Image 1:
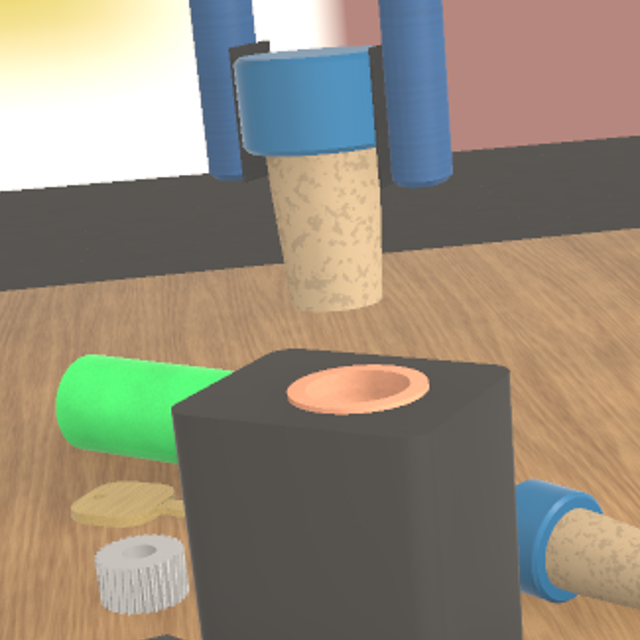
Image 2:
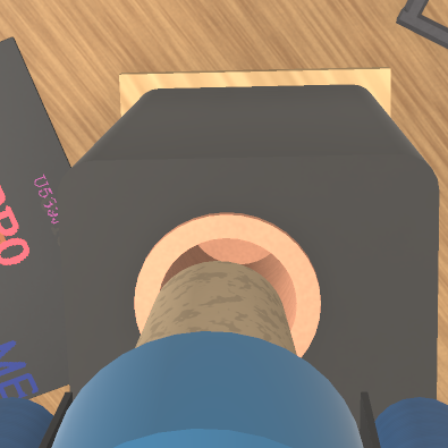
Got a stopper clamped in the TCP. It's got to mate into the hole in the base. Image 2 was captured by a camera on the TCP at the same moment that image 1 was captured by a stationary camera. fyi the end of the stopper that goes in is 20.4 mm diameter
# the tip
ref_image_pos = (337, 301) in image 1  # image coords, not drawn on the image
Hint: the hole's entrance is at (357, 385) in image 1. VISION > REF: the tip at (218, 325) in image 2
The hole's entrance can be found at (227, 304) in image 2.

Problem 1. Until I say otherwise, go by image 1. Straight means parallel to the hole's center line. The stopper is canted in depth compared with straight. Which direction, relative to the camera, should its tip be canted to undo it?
Away from the camera
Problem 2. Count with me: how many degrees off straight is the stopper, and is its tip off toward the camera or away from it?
2 degrees, toward the camera.
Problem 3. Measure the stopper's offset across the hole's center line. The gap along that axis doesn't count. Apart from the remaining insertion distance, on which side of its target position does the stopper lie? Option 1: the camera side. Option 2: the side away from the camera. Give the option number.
1
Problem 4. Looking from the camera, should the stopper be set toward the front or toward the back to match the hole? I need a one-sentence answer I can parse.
It should be set toward the back.
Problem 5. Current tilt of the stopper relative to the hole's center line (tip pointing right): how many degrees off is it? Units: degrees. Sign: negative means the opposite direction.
1
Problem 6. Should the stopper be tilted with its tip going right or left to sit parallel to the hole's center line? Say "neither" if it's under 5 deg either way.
neither
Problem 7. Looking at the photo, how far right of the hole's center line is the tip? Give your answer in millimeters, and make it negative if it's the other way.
-3
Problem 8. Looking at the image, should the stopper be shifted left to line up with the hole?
No
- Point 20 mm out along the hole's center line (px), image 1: (349, 287)
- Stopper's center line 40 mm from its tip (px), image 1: (315, 87)
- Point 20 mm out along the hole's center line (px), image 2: (219, 368)
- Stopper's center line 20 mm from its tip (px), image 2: (212, 413)
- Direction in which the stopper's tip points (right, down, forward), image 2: [-0.03, -0.20, 0.98]
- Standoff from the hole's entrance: 19 mm
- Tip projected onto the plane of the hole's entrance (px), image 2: (225, 271)
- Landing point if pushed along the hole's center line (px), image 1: (345, 394)
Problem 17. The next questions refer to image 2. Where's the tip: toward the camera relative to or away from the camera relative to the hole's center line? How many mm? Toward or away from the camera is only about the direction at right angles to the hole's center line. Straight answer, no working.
Toward, 5 mm
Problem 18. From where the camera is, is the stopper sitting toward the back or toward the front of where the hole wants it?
front
